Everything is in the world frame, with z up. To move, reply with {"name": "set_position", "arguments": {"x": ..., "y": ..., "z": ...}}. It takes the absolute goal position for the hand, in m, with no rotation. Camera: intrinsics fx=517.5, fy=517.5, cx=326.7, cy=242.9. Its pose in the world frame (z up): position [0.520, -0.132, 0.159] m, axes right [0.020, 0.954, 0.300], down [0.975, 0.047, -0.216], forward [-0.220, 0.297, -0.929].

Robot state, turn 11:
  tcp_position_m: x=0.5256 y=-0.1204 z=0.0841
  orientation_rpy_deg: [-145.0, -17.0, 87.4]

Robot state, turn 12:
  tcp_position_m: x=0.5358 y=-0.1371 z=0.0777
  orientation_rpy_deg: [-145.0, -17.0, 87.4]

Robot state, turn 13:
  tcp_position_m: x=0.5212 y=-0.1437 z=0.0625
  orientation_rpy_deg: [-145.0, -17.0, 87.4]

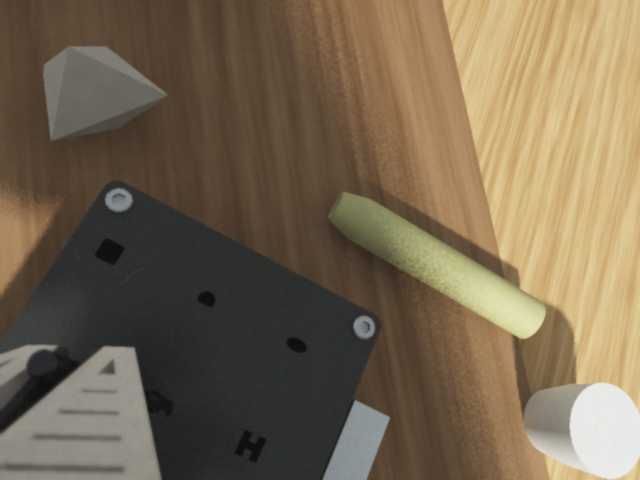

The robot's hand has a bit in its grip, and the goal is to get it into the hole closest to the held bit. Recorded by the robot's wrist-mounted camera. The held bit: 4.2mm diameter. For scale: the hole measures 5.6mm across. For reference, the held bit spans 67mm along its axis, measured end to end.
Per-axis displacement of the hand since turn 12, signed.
x=-0.0146 y=-0.0066 z=-0.0152

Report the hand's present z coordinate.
0.0625
